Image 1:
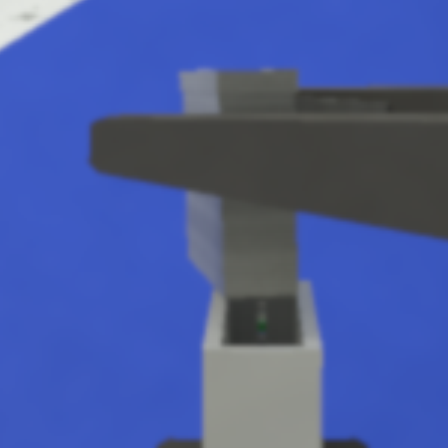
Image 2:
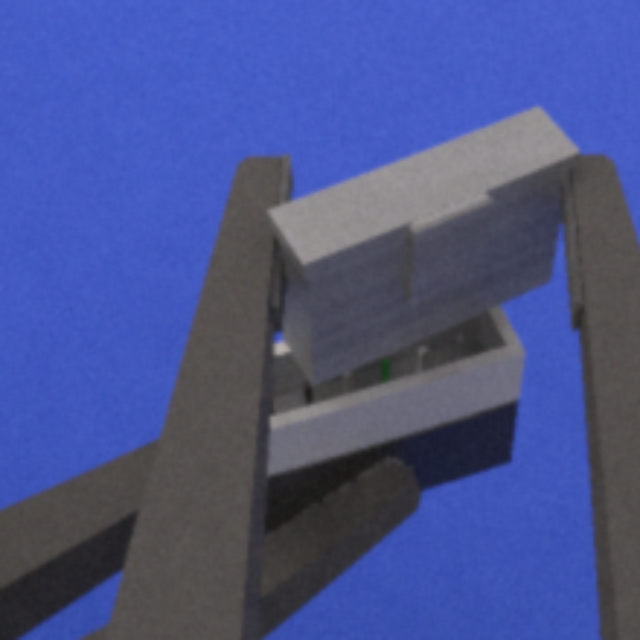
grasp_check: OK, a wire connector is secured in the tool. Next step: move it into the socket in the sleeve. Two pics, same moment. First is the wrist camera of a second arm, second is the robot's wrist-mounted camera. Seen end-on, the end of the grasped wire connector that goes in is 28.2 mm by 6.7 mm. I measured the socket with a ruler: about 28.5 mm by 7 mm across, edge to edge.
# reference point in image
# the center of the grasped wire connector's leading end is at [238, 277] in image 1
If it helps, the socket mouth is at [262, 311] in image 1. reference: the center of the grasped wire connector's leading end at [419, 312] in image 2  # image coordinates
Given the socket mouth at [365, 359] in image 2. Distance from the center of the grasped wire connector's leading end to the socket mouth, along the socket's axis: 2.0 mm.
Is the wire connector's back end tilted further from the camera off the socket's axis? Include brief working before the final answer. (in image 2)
Leading end at [419, 312]
20 mm back along its center line: [428, 182]
If it were straight, that would be at [422, 187]
The difference has a component of 5.9 px further from the camera
At about 8.11 px/mm, that's 5.9 / 8.11 = 0.7 mm
Its back end leans asin(0.7 / 20) = 2° that way, so its leading end points nearer to the camera
Answer: yes
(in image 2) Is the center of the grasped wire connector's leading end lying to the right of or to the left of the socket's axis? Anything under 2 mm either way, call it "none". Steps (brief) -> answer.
Leading end at [419, 312], socket at [365, 359]
Gap along the axis ≈ 2.0 mm
Pushed straight in, it lands at [419, 323]
Its miss has a component of 54.1 px to the right
Scale that way ≈ 9.7 px/mm
Offset = 54.1 / 9.7 = 5.6 mm
Answer: right
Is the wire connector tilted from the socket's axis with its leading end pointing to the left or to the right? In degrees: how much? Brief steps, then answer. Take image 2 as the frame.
Leading end at [419, 312]
20 mm back along its center line: [428, 182]
If it were straight, that would be at [422, 187]
The difference has a component of 6.4 px to the right
At about 10.76 px/mm, that's 6.4 / 10.76 = 0.6 mm
Its back end leans asin(0.6 / 20) = 2° that way, so its leading end points to the left
Answer: left, 2 degrees
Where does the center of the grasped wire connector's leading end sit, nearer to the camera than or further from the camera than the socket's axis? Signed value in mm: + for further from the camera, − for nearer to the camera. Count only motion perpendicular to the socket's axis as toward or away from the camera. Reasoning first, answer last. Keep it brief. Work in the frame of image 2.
Image 2: leading end at [419, 312], socket at [365, 359]
Image 1: leading end at [238, 277], socket at [262, 311]
Let g be the gap along the axis, d the offset away from image 2's camera, and s the offset to the right in image 2
s ≈ 5.6 mm
In image 2 it looks 4.7 mm out along the axis: 0.56 g + 0.83 d - 0.03 s = 4.7
In image 1 it looks 3.3 mm out along the axis: 0.98 g + 0.07 d + 0.19 s = 3.3
Solving: g = 2.0 mm, d = 4.5 mm
Answer: +4.5
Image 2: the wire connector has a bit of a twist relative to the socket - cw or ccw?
ccw
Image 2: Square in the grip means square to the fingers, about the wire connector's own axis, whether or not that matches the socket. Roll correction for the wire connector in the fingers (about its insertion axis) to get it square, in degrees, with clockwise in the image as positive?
30°
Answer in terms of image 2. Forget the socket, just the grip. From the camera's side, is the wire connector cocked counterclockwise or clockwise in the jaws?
counterclockwise
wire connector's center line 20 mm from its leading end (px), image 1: [233, 71]
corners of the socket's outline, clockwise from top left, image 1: [228, 282], [296, 282], [304, 346], [220, 346]
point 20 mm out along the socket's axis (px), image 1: [262, 96]
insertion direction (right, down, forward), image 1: [0.00, 0.99, 0.12]
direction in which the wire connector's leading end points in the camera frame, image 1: [0.02, 1.00, 0.08]
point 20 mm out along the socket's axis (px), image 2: [361, 238]
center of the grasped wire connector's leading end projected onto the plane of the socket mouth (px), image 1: [238, 296]
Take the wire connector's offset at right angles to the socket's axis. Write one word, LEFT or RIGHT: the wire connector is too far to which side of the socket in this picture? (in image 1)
LEFT
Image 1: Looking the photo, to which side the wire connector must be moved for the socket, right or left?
Right
